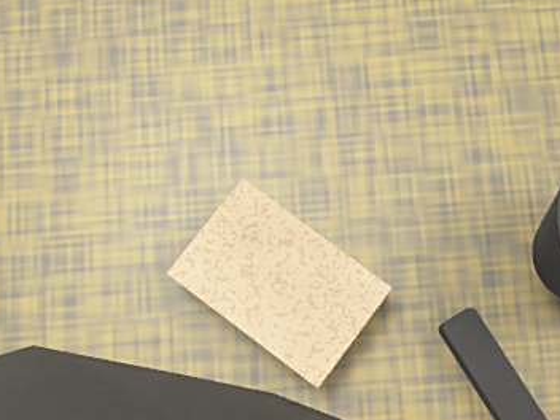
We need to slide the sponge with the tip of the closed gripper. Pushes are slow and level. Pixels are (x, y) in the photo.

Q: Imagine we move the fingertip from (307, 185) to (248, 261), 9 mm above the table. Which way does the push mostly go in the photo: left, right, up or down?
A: down

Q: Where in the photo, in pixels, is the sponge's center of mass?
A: (281, 284)

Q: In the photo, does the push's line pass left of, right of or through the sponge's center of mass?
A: Left of it

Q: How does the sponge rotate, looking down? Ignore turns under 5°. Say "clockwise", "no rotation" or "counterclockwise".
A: counterclockwise
